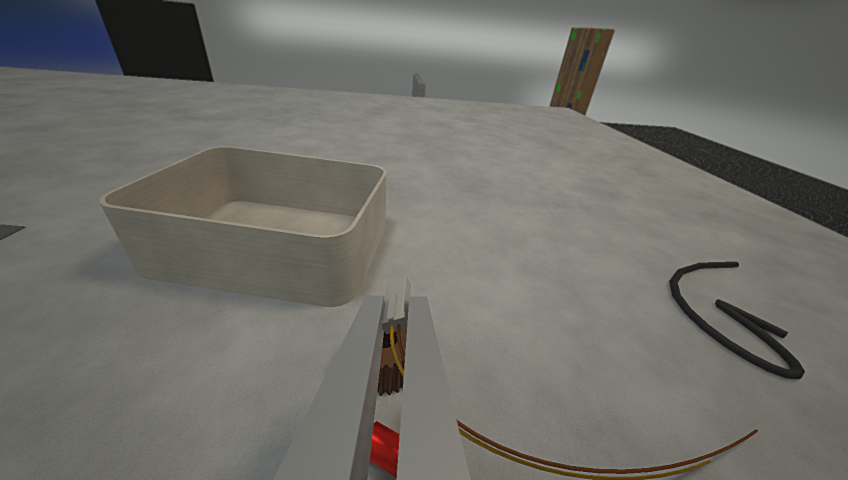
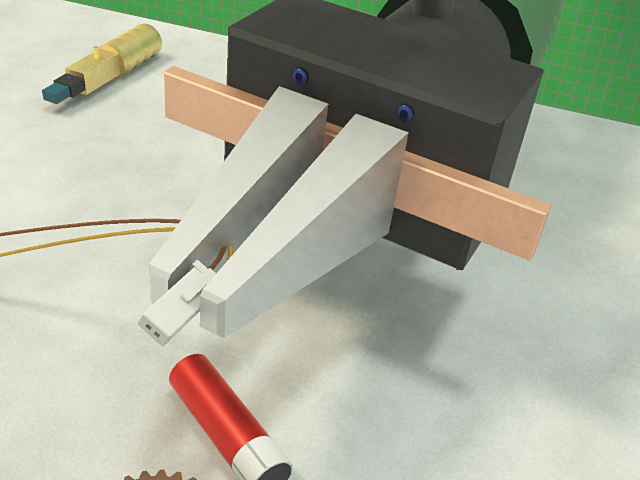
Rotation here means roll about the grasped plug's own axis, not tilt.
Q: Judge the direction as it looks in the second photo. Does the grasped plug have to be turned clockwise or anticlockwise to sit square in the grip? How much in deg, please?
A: 25.1 degrees anticlockwise
